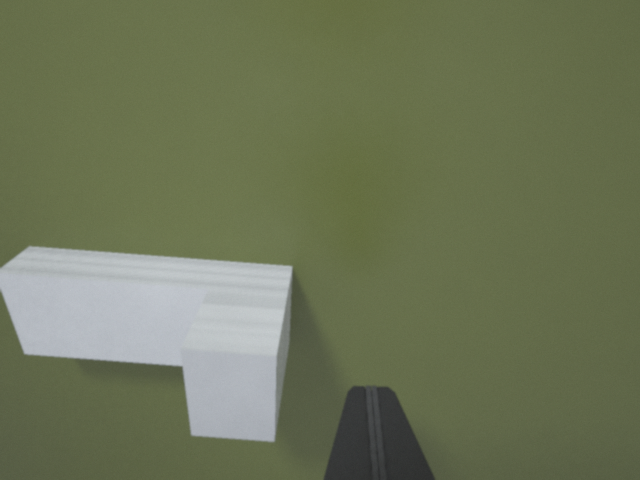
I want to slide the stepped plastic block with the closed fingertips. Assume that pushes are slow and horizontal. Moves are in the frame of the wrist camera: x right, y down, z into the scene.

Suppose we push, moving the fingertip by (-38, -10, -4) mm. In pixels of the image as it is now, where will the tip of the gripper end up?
(217, 356)

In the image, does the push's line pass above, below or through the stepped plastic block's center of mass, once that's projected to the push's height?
Above it

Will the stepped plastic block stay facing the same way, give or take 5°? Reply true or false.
false

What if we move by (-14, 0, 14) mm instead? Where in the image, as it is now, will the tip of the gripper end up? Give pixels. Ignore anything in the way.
(317, 373)

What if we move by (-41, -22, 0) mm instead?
(208, 303)
